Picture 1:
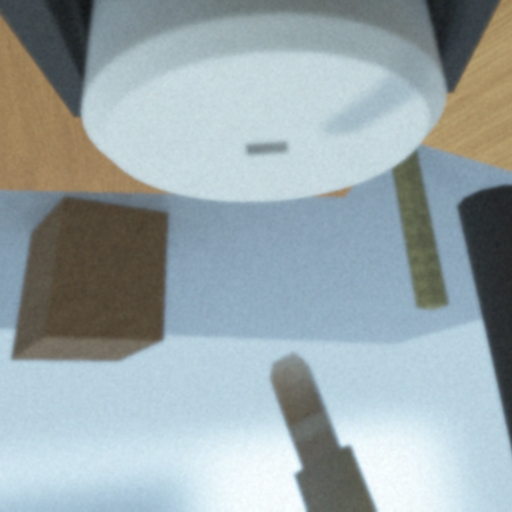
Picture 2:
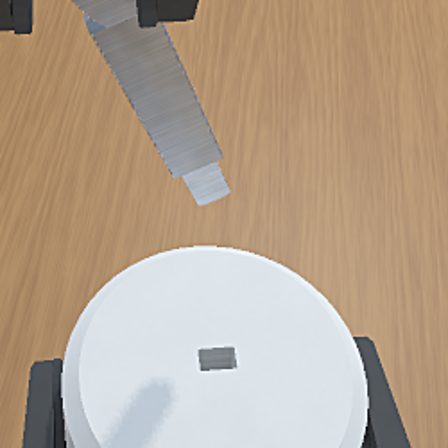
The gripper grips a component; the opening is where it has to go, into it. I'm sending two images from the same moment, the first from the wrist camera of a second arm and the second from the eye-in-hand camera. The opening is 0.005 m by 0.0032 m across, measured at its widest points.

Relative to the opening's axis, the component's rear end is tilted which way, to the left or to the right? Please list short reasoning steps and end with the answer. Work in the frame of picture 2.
Leading end at (213, 195)
30 mm back along its center line: (156, 83)
If it were straight, that would be at (231, 22)
The difference has a component of 65.3 px to the left
At about 9.46 px/mm, that's 65.3 / 9.46 = 6.9 mm
Its rear end leans asin(6.9 / 30) = 13° that way, so its leading end points to the right
So: left
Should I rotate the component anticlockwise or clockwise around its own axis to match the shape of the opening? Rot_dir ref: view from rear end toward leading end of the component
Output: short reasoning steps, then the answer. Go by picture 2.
Across its leading end, its midline runs from (203, 199) to (223, 190)
Matched to the opening, that would run from (203, 197) to (223, 192)
So it's rolled about 12° anticlockwise
So: clockwise
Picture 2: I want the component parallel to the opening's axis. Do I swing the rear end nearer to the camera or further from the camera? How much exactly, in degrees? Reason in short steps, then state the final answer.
Leading end at (213, 195)
30 mm back along its center line: (156, 83)
If it were straight, that would be at (231, 22)
The difference has a component of 55.6 px nearer to the camera
At about 6.58 px/mm, that's 55.6 / 6.58 = 8.4 mm
Its rear end leans asin(8.4 / 30) = 16° that way, so its leading end points further from the camera
So: 16° further
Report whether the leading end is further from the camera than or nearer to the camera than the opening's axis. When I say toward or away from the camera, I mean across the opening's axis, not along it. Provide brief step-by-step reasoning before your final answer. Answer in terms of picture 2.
Picture 2: leading end at (213, 195), opening at (217, 358)
Picture 1: leading end at (285, 358), opening at (267, 148)
Let g be the gap along the axis, d the offset away from picture 2's camera, and s the offset to the right in picture 2
s ≈ -3.1 mm
In picture 2 it looks 19.4 mm out along the axis: 0.48 g + 0.88 d + 0.02 s = 19.4
In picture 1 it looks 24.2 mm out along the axis: 0.9 g + 0.42 d - 0.1 s = 24.2
Solving: g = 21.8 mm, d = 10.2 mm
So: further
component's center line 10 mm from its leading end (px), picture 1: (319, 449)
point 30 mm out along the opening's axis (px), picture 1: (285, 441)
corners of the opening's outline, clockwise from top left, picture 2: (197, 349), (234, 346), (237, 368), (200, 371)
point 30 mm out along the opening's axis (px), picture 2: (235, 226)
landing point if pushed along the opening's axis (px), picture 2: (203, 288)
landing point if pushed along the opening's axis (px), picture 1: (273, 183)
